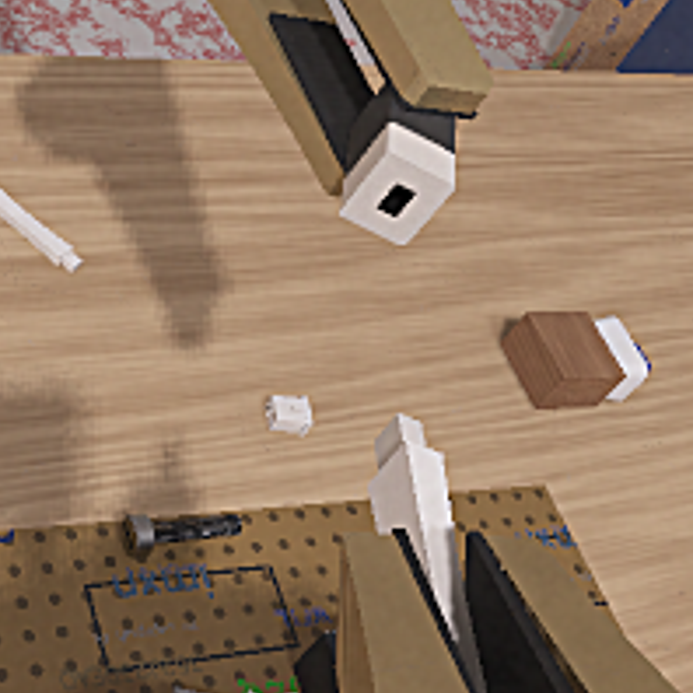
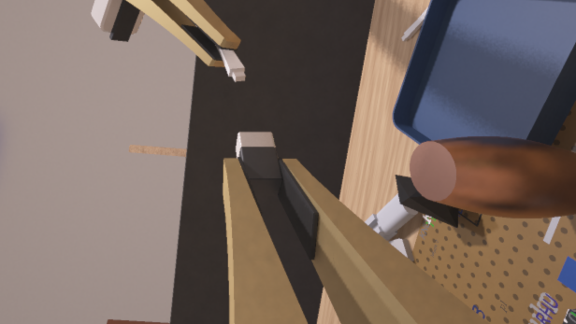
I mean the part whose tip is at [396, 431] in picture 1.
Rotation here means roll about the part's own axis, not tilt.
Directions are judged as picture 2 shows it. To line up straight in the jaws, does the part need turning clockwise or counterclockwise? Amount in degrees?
26° clockwise

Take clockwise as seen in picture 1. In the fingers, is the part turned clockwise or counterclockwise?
clockwise

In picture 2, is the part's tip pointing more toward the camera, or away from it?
toward

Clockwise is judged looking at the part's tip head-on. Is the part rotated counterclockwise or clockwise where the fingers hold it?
counterclockwise
